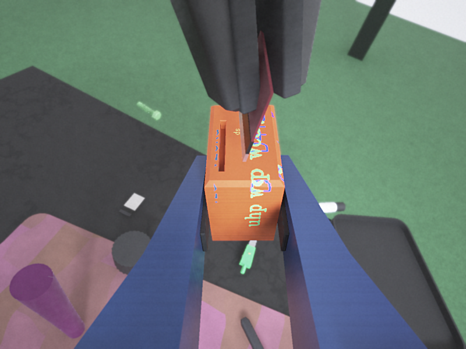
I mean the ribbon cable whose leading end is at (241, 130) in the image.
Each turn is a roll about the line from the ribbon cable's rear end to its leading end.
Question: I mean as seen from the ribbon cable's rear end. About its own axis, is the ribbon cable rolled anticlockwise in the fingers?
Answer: No
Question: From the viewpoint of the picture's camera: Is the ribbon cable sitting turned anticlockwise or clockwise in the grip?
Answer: Clockwise
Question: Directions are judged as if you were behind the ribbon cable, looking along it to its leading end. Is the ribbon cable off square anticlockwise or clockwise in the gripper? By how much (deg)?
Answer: Clockwise, 27 deg
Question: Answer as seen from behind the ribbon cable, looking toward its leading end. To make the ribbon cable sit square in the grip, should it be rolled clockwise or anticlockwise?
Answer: Anticlockwise
